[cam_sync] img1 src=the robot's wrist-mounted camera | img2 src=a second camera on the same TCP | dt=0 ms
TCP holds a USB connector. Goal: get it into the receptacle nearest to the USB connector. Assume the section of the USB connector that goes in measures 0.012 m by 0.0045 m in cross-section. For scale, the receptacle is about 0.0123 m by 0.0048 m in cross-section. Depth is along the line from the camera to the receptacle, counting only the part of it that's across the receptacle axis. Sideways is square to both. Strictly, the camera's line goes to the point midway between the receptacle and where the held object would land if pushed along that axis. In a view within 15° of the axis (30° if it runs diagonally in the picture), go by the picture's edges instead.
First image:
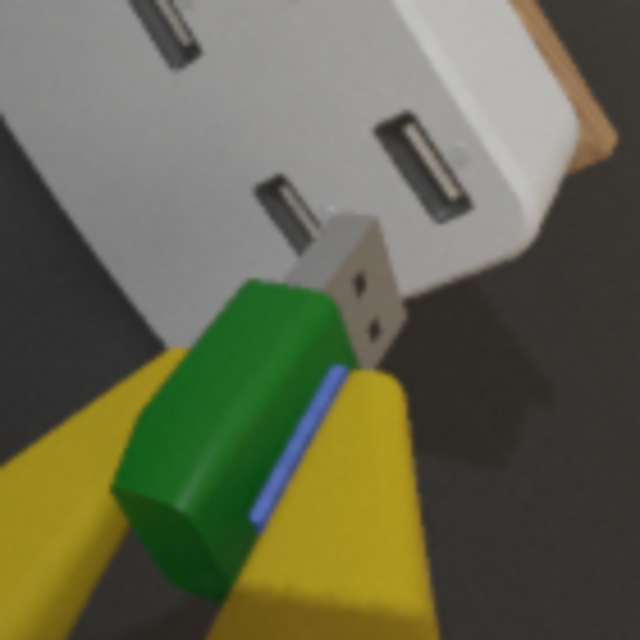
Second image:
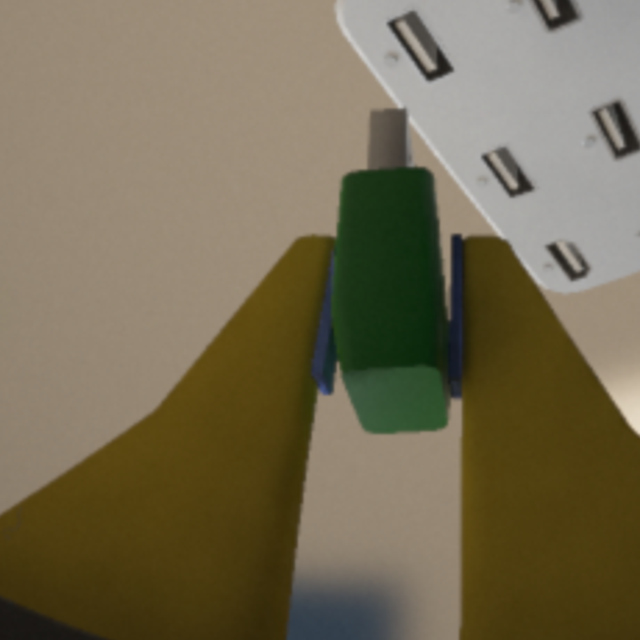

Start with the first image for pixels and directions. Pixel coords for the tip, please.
x=373, y=265
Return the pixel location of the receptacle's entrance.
x=423, y=168
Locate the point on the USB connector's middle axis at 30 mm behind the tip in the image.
x=207, y=506
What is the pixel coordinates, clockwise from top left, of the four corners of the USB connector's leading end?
x=337, y=209, x=379, y=214, x=408, y=317, x=368, y=311
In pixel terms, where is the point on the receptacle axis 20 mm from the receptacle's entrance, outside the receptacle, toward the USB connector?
x=351, y=273
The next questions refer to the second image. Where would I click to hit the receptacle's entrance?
x=421, y=47
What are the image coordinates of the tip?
x=393, y=146
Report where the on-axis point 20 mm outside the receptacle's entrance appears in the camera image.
x=413, y=141
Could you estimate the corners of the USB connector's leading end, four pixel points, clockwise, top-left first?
x=369, y=109, x=407, y=106, x=416, y=181, x=381, y=183
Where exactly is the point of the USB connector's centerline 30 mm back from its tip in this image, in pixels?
x=396, y=359
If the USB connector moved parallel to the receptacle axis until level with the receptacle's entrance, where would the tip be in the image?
x=405, y=53
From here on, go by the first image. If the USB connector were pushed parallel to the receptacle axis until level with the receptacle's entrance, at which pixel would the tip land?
x=442, y=161
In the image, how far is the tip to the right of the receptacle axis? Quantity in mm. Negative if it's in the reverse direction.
1.3
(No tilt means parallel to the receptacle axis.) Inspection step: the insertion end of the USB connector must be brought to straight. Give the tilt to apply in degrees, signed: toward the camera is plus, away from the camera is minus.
-6°
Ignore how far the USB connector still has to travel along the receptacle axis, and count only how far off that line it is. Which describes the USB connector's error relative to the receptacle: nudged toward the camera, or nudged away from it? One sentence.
It's nudged toward the camera.
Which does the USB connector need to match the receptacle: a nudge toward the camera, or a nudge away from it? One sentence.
It needs a nudge away from the camera.
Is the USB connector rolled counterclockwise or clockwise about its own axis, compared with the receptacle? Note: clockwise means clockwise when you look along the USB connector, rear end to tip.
clockwise
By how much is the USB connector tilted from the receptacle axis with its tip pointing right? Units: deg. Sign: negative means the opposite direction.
2
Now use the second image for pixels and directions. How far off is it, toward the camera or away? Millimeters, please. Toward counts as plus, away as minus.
-1.4 mm
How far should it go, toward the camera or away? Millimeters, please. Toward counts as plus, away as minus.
+1.4 mm
